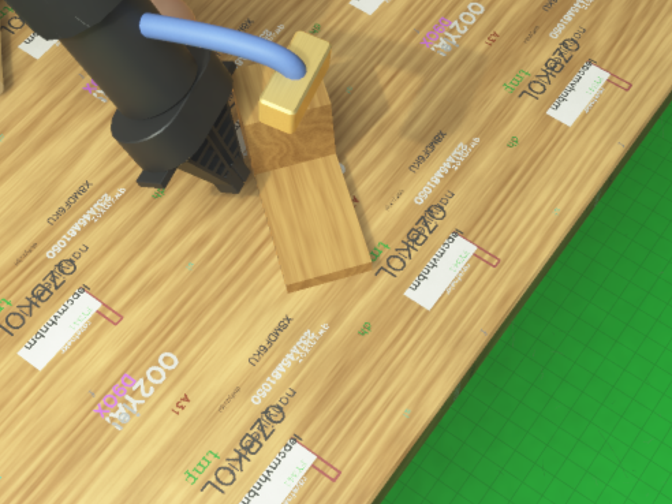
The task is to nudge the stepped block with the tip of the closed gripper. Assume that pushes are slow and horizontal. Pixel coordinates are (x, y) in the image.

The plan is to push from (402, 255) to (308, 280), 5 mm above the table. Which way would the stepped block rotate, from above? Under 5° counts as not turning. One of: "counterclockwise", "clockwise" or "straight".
clockwise

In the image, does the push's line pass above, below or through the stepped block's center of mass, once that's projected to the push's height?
Below it

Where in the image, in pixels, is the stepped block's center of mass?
(290, 143)

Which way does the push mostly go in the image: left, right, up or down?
left
